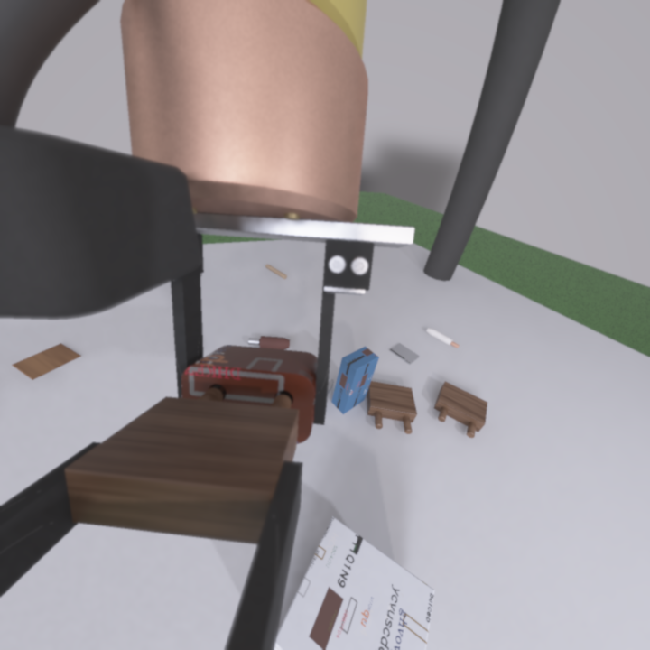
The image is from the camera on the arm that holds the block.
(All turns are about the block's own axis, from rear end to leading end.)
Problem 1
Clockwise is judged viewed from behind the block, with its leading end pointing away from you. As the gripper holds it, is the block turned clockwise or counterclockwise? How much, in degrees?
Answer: clockwise, 1°
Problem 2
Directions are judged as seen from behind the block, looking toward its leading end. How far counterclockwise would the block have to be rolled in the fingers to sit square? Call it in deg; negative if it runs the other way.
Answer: 1
